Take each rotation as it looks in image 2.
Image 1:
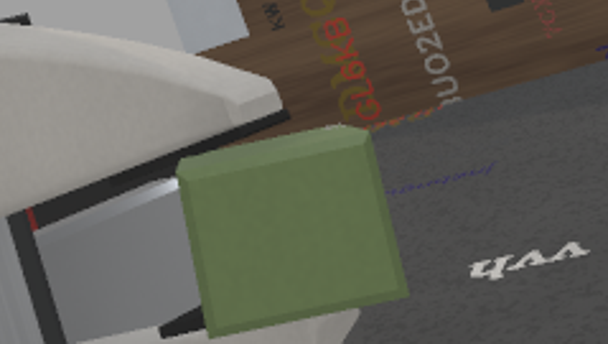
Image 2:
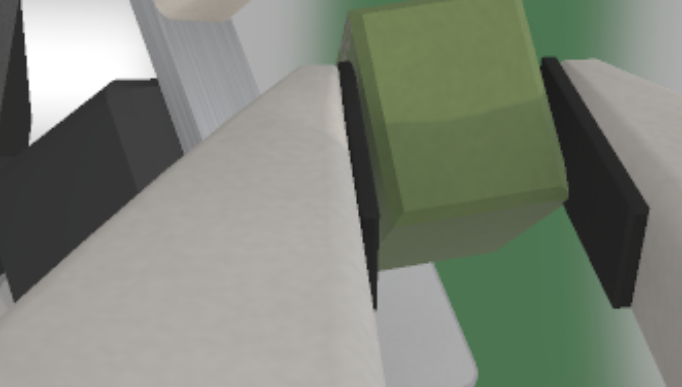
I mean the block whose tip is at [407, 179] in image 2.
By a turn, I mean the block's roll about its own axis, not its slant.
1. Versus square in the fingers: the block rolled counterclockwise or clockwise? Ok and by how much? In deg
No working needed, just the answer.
8.8 deg counterclockwise

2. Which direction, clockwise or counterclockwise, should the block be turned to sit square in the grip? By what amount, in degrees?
8.8 deg clockwise
